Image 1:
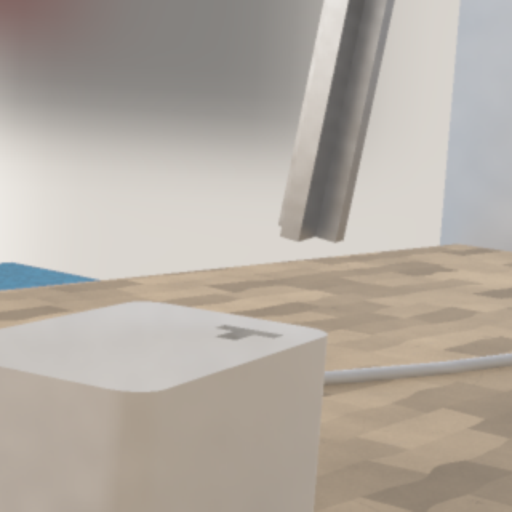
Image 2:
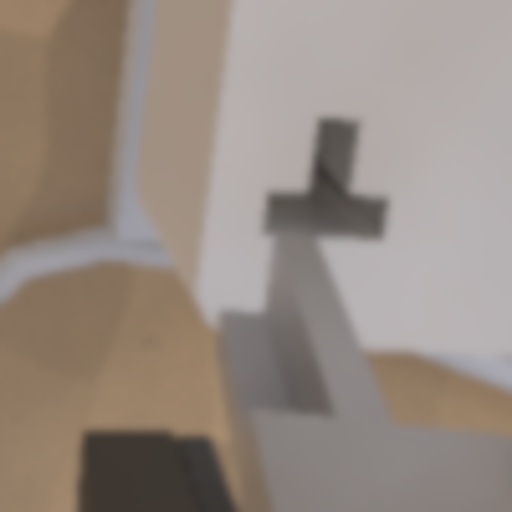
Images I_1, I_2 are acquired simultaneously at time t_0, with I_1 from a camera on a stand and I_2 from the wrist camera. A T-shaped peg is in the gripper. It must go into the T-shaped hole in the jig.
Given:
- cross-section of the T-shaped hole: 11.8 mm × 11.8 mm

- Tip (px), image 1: [302, 235]
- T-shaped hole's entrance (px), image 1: [239, 334]
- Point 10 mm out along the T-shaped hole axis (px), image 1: [244, 277]
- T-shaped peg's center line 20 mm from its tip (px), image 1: [325, 125]
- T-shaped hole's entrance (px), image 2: [330, 178]
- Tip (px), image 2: [286, 295]
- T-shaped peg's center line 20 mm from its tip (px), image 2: [309, 365]
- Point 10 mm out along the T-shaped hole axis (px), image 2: [359, 209]
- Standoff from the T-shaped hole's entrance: 18.1 mm
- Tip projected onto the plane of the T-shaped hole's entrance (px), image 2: [241, 232]
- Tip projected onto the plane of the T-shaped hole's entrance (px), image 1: [294, 337]
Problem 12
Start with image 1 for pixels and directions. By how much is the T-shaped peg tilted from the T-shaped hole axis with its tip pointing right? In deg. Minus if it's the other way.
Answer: -7
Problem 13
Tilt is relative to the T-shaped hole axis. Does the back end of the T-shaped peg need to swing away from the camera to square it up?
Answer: Yes
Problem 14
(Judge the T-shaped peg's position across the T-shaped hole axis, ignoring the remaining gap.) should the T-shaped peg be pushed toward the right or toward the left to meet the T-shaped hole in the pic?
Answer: toward the left
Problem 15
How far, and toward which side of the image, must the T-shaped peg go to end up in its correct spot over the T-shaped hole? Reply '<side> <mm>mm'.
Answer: left 9.5mm
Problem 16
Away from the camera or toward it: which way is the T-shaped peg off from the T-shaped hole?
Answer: away
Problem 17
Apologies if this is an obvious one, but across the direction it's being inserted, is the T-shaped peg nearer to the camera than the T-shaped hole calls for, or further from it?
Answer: further
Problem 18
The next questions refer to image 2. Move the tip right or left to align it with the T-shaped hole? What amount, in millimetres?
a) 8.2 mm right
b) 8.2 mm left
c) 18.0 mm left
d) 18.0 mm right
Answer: a
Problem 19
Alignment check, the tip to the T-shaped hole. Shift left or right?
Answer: Right
